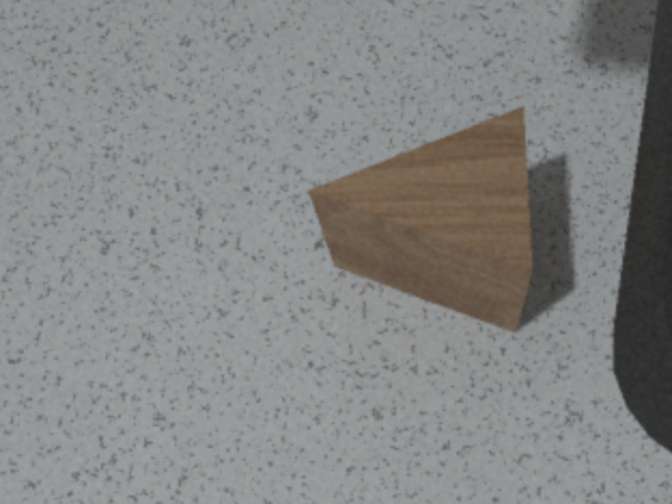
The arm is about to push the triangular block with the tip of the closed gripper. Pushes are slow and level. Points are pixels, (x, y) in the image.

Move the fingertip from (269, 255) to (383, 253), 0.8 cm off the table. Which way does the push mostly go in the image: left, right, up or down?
right

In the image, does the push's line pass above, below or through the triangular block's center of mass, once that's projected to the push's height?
Through it

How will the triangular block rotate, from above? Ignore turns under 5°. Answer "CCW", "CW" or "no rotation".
no rotation
